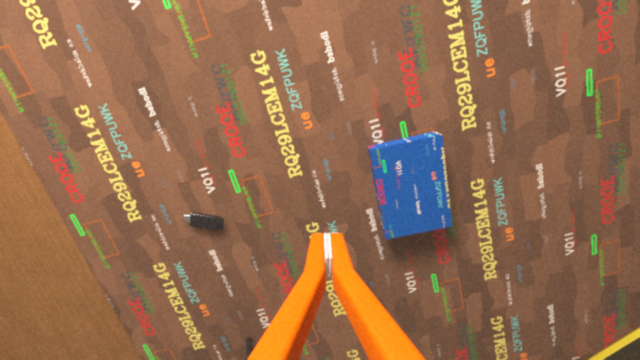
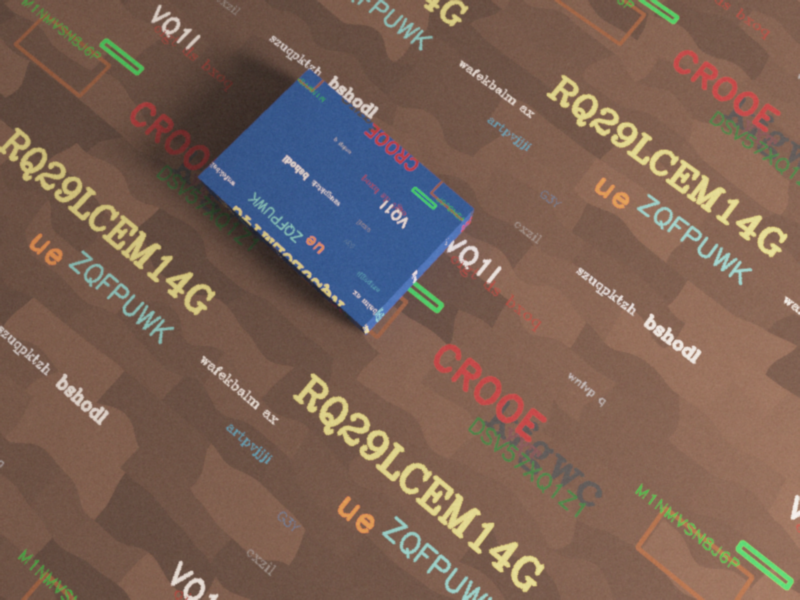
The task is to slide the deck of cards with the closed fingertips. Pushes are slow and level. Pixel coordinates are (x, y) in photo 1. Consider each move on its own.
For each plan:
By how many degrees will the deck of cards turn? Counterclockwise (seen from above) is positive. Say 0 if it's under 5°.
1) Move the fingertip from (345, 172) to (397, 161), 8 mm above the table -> -26
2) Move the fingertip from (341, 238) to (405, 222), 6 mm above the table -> 24
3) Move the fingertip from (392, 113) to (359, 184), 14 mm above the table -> 34
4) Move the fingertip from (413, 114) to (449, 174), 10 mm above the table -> -39
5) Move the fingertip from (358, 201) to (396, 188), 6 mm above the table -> 0
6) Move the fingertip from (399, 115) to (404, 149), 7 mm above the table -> 0
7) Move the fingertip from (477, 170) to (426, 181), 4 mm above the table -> 0
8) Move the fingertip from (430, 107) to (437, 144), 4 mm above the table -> -10
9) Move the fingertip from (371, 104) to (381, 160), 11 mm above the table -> 8
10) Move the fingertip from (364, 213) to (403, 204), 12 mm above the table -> 19
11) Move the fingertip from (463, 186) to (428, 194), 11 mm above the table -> -13
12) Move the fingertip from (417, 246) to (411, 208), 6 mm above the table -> 0
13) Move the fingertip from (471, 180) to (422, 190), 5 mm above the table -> -13
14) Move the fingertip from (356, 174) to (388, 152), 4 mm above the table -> -25
